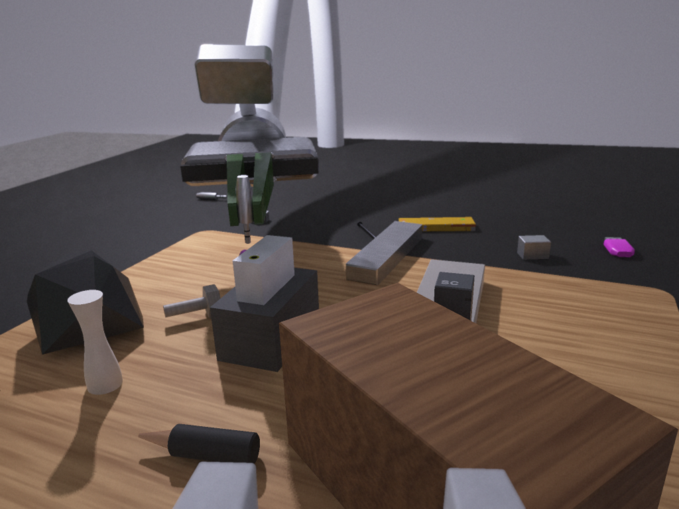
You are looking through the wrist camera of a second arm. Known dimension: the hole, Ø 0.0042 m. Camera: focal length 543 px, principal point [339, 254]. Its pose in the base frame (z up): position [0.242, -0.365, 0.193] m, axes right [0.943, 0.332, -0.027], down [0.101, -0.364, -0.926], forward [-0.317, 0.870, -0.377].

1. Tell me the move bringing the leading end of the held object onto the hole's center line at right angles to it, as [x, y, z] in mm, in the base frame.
[1.7, 2.7, 0.0]

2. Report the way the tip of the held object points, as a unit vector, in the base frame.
[-0.01, -0.01, -1.00]

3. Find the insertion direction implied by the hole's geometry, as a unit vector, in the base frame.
[0.00, 0.00, -1.00]

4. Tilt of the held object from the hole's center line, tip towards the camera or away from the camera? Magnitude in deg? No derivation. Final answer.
0°

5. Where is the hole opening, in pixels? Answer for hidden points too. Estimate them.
[254, 257]

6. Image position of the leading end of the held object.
[248, 243]

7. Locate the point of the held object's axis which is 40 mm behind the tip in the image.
[242, 178]

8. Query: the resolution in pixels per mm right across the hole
1.6

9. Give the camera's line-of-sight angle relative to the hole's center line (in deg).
68°

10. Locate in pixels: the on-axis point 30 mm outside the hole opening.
[249, 211]

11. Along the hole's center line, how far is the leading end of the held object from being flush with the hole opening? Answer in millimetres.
10 mm

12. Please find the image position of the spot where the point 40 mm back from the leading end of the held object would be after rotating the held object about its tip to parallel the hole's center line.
[241, 178]

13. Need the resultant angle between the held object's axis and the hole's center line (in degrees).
1°
